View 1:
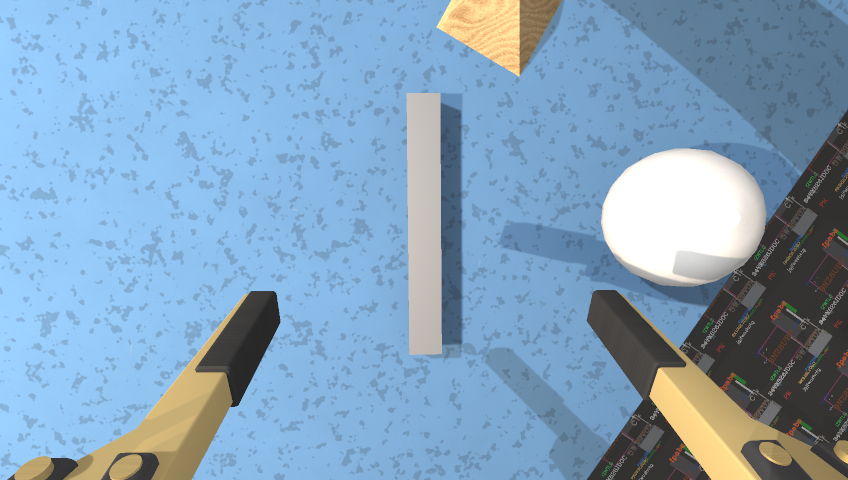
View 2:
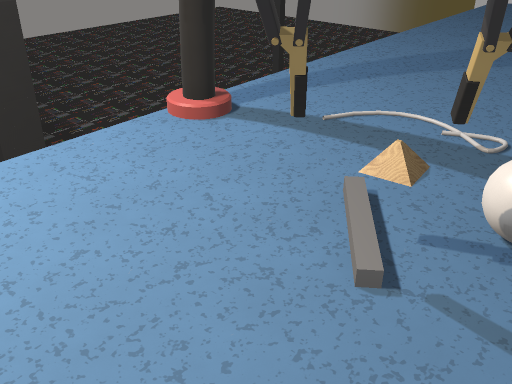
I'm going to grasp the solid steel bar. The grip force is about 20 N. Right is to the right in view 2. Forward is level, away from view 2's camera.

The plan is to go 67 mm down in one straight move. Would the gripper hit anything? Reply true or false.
false
